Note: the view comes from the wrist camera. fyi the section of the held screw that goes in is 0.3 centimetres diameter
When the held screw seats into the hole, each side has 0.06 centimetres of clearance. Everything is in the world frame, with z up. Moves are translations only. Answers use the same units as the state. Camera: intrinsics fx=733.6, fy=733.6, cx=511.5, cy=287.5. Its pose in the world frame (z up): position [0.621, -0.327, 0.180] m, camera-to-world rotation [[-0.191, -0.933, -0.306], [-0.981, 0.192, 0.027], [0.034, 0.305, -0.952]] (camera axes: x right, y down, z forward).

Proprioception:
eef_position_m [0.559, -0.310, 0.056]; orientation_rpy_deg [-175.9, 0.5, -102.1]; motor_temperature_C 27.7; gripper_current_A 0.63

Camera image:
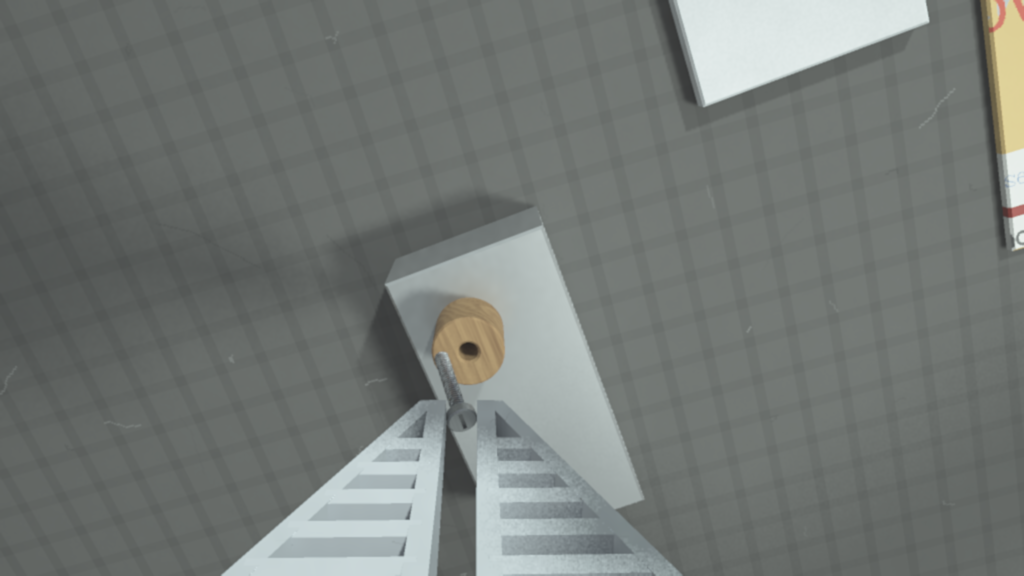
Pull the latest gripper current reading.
0.63 A
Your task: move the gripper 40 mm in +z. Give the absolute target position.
[0.559, -0.310, 0.096]
